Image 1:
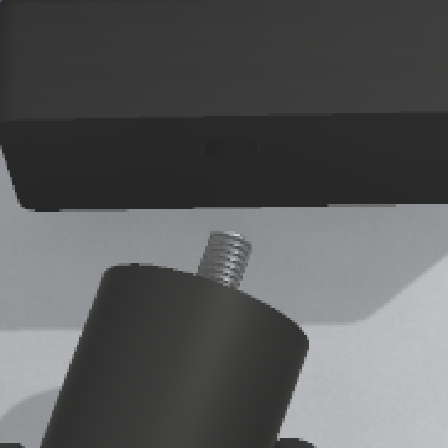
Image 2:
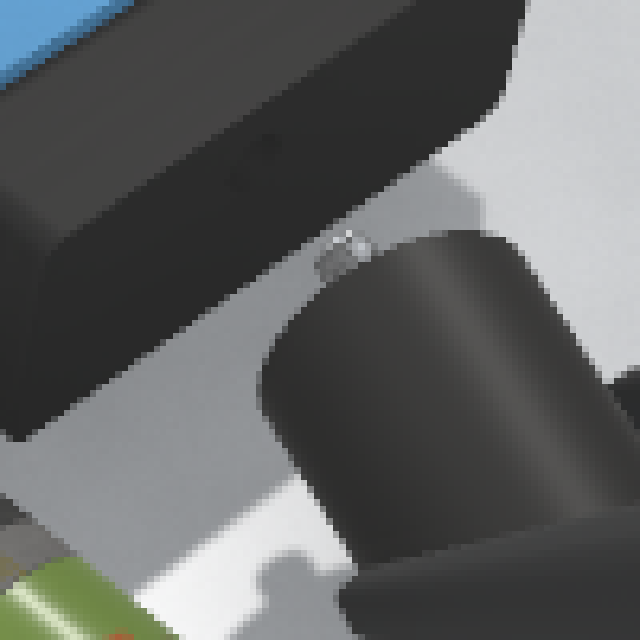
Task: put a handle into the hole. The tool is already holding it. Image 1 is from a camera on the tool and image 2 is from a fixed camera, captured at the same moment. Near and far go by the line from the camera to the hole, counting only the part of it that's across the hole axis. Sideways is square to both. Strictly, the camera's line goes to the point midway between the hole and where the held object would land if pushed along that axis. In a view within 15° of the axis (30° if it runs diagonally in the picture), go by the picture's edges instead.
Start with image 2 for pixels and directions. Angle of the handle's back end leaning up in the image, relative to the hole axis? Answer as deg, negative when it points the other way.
-16
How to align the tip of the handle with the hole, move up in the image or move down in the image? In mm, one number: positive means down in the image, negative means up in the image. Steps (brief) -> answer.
Tip at [341, 253], hole at [253, 164]
Gap along the axis ≈ 11.7 mm
Pushed straight in, it lands at [250, 179]
Its miss has a component of 14.3 px down in the image
Scale that way ≈ 10.66 px/mm
Offset = 14.3 / 10.66 = 1.3 mm
So: -1.3
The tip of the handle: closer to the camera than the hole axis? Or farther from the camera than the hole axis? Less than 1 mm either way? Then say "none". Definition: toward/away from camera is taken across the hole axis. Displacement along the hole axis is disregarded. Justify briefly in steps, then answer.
Image 2: tip at [341, 253], hole at [253, 164]
Image 1: tip at [232, 239], hole at [230, 147]
Let g be the gap along the axis, d the offset away from image 2's camera, and s the offset downward in image 2
s ≈ 1.3 mm
In image 2 it looks 11.5 mm out along the axis: 0.92 g + 0.38 d = 11.5
In image 1 it looks -0.1 mm across the axis (right is positive): 0.57 d - 0.82 s = -0.1
Solving: g = 11.8 mm, d = 1.7 mm
So: Farther
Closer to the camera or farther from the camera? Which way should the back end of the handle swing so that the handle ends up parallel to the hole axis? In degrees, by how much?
Farther, 13 degrees
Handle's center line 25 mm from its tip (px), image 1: [167, 417]
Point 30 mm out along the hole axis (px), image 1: [236, 371]
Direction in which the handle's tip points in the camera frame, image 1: [0.34, -0.93, 0.15]
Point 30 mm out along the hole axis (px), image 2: [493, 355]
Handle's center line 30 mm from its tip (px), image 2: [494, 496]
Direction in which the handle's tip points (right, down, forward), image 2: [-0.39, -0.66, 0.65]
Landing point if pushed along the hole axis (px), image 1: [229, 155]
